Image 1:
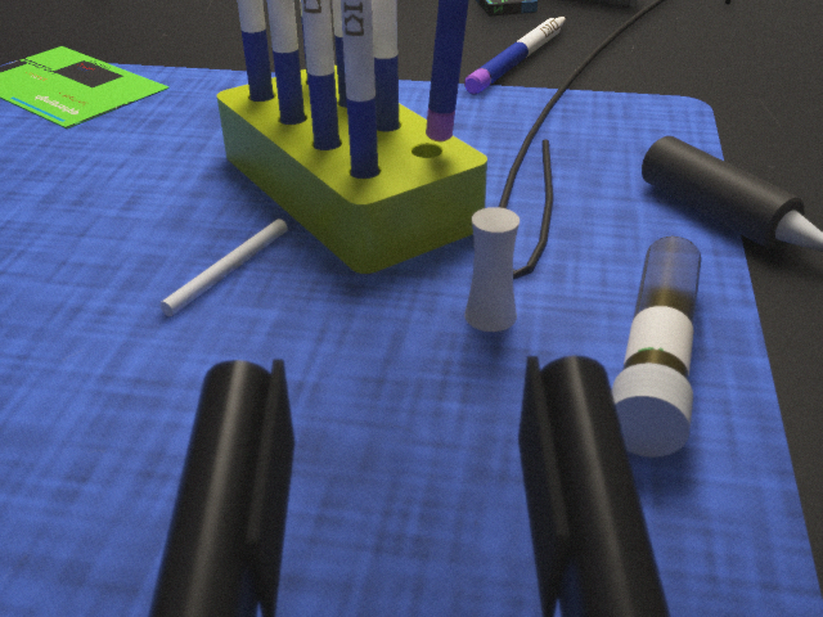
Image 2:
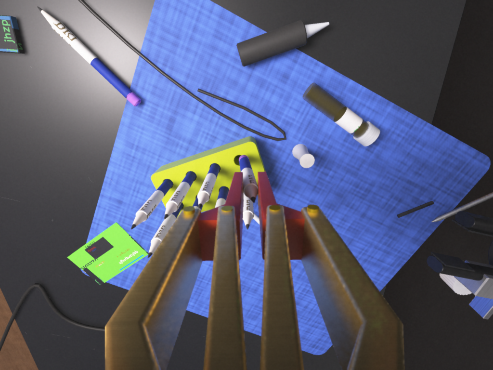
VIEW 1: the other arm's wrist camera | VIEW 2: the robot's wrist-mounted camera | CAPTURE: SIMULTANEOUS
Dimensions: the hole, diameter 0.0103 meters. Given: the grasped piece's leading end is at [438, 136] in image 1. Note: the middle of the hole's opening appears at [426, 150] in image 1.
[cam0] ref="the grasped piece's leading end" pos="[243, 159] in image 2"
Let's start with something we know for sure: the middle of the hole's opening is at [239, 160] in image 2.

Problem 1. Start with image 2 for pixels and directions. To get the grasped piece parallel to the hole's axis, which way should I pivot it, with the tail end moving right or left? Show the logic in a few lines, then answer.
Leading end at [243, 159]
50 mm back along its center line: [247, 173]
If it were straight, that would be at [242, 179]
The difference has a component of 4.2 px right
At about 1.4 px/mm, that's 4.2 / 1.4 = 3.0 mm
Its tail end leans asin(3.0 / 50) = 3° that way, so its leading end points left
Answer: Left
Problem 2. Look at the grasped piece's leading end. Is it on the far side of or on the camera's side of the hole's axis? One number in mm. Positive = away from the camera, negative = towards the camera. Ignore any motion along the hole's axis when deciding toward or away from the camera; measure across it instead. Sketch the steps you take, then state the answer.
Image 2: leading end at [243, 159], hole at [239, 160]
Image 1: leading end at [438, 136], hole at [426, 150]
Let g be the gap along the axis, d the offset away from image 2's camera, and s the offset to the right in image 2
s ≈ 3.8 mm
In image 2 it looks -1.3 mm out along the axis: 0.29 g + 0.96 d - 0.03 s = -1.3
In image 1 it looks 4.4 mm out along the axis: 0.89 g - 0.08 d - 0.44 s = 4.4
Solving: g = 6.5 mm, d = -3.2 mm
Answer: -3.2
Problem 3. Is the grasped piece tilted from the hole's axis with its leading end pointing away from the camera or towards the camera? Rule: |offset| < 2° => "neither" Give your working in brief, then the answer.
If it were straight, the grasped piece would be seen about 16° from end-on
It's seen about 12° from end-on
Its tail end leans 16 - 12 = 4° towards the camera, so its leading end points away from the camera
Answer: Away
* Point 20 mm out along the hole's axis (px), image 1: [426, 93]
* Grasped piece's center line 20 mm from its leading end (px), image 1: [445, 79]
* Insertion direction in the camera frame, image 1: [0.01, 0.79, 0.61]
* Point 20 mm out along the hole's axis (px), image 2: [238, 167]
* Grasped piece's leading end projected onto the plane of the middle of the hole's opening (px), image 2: [243, 157]
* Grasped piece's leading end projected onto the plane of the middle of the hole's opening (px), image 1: [438, 154]
